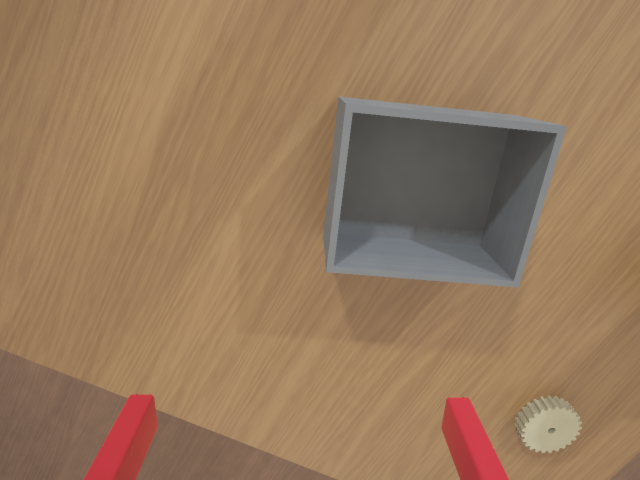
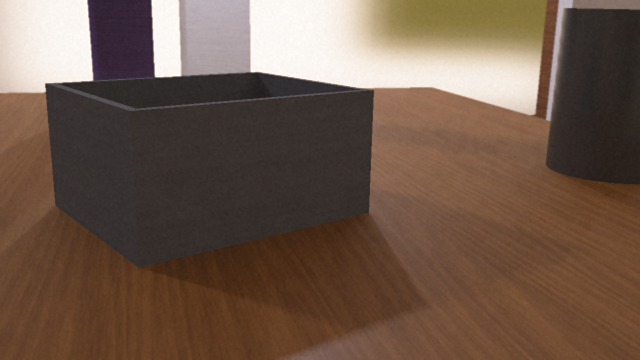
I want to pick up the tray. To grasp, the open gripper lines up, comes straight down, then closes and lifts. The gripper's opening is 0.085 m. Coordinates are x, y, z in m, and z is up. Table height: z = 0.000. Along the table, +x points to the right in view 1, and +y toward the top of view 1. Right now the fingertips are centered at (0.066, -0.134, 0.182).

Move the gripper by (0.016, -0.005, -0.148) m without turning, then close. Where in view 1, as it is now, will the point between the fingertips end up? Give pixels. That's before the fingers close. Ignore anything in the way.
(331, 241)

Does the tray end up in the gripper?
Yes

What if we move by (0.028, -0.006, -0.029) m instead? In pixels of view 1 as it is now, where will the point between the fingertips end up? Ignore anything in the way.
(380, 363)

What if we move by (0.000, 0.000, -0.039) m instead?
(303, 334)

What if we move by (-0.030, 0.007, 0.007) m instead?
(192, 411)

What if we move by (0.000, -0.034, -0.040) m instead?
(304, 404)
